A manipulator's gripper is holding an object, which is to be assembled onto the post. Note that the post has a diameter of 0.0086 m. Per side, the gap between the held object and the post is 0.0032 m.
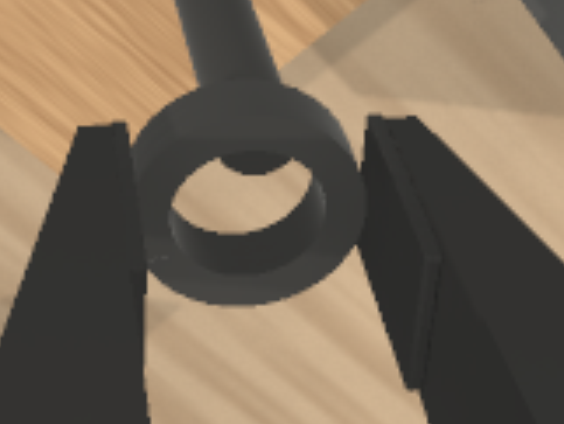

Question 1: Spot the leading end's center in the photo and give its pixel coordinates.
(237, 174)
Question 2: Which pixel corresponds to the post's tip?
(258, 141)
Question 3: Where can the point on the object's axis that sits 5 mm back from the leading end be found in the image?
(245, 205)
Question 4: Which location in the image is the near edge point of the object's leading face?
(208, 82)
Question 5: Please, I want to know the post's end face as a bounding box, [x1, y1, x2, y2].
[215, 105, 300, 175]
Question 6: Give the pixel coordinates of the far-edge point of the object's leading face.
(264, 258)
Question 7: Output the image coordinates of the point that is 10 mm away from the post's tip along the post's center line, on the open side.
(279, 206)
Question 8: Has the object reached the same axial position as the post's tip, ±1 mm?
yes
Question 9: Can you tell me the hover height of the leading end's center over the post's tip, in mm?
0.6 mm
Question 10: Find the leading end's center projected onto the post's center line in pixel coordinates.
(259, 144)
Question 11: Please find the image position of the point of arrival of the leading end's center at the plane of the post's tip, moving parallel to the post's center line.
(236, 170)
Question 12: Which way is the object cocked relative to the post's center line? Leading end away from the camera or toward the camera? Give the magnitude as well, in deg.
away, 1 deg
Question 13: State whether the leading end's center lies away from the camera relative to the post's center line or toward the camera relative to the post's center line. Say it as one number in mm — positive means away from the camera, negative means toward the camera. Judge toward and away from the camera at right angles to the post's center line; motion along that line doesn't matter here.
2.8
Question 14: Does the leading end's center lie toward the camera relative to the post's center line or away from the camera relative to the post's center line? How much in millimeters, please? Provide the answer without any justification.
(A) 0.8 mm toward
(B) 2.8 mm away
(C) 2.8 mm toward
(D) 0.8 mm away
B
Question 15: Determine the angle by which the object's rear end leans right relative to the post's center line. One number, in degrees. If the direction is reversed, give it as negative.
-2
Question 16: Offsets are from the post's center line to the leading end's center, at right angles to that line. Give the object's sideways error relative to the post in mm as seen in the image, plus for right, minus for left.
-2.9 mm
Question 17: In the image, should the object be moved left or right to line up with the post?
Right
